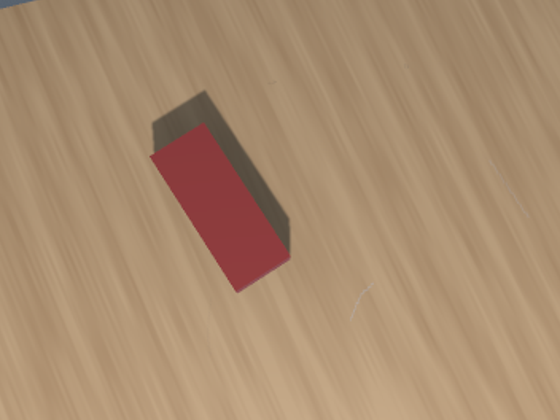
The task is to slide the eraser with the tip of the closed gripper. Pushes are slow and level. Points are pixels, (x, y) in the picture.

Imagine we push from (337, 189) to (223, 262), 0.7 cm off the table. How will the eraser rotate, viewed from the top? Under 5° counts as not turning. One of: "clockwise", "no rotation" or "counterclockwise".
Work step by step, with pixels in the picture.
In the picture, it goes mostly left.
The center of mass is at (220, 208).
The push's line passes below the center of mass.
Pushing left, below the center of mass, turns it clockwise.
Answer: clockwise
